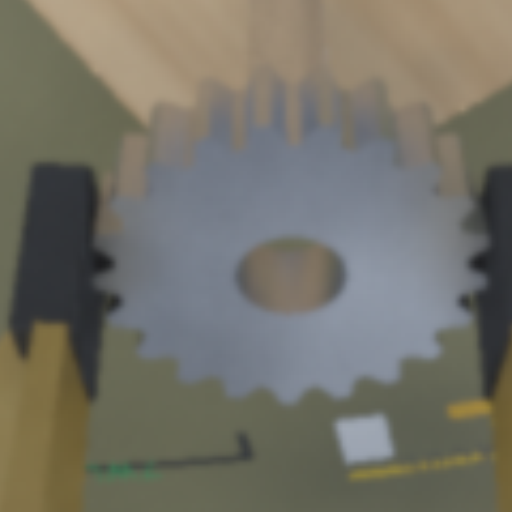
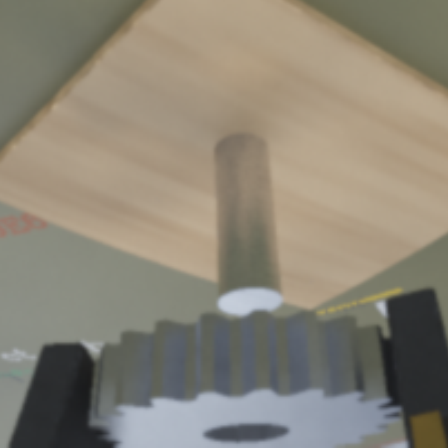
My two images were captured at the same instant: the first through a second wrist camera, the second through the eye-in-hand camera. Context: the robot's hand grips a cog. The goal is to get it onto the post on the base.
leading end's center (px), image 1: [289, 213]
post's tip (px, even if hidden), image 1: [286, 119]
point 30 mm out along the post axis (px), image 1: [287, 310]
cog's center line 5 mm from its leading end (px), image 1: [290, 244]
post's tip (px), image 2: [250, 302]
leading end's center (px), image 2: [245, 366]
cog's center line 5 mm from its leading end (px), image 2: [245, 399]
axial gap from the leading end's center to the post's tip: 11.5 mm
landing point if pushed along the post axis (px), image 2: [242, 292]
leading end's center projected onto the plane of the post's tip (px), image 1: [289, 146]

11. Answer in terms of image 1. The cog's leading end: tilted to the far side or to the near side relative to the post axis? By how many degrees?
0 degrees

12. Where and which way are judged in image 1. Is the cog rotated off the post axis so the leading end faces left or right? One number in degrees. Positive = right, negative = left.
-1

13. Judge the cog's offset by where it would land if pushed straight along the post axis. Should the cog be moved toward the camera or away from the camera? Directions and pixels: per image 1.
toward the camera

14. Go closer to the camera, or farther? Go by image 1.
Closer.
